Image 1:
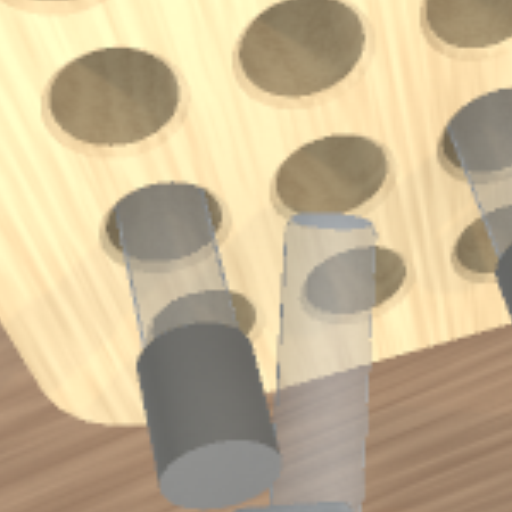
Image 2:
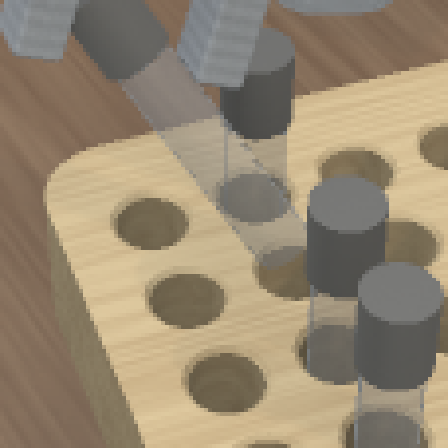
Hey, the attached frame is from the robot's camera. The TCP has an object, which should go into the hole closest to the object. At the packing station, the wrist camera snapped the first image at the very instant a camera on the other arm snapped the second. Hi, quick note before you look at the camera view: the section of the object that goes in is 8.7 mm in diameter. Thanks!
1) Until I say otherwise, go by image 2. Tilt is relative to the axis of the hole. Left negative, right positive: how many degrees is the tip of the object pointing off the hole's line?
34°
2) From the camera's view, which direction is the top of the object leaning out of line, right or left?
Left
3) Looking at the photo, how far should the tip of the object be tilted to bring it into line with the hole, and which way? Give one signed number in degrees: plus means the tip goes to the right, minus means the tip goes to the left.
-34°
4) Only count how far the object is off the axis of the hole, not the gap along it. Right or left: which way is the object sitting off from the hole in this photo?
left
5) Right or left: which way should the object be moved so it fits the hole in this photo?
right
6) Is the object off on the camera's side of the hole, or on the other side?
the other side
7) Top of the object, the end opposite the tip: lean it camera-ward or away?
Camera-ward
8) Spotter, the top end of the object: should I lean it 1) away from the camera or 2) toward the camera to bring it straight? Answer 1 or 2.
2
